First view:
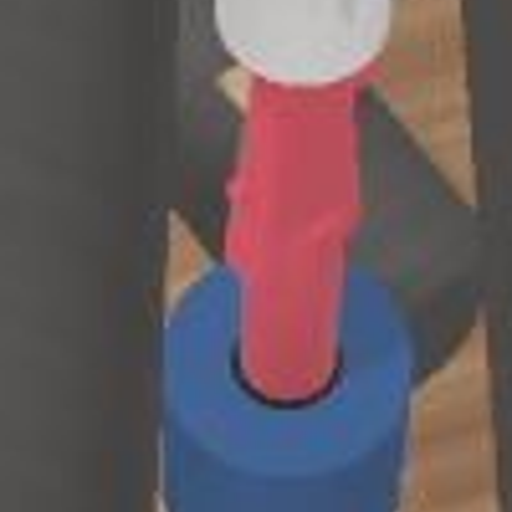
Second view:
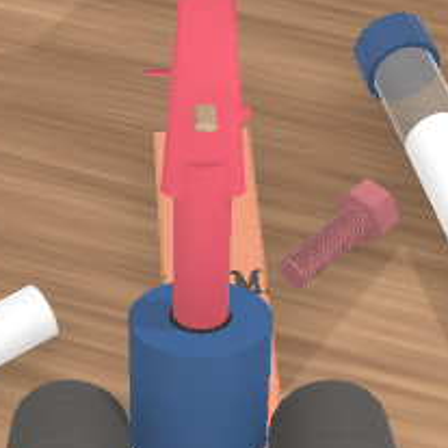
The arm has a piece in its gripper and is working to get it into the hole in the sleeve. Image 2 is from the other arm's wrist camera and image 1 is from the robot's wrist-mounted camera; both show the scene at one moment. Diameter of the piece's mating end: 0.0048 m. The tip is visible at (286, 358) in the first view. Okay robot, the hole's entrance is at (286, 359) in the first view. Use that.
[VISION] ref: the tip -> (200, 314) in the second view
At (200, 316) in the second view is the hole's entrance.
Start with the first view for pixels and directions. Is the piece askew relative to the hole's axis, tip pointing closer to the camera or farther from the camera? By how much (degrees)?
0°
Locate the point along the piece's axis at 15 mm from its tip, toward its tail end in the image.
(294, 197)
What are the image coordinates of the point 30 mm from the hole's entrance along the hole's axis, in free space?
(301, 8)
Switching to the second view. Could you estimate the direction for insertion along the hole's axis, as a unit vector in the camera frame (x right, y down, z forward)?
[0.00, 0.82, 0.57]
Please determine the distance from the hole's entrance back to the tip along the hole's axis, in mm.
0.2
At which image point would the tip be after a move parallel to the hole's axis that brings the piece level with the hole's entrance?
(200, 316)
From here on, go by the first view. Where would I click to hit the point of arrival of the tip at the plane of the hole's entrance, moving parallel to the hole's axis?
(286, 360)
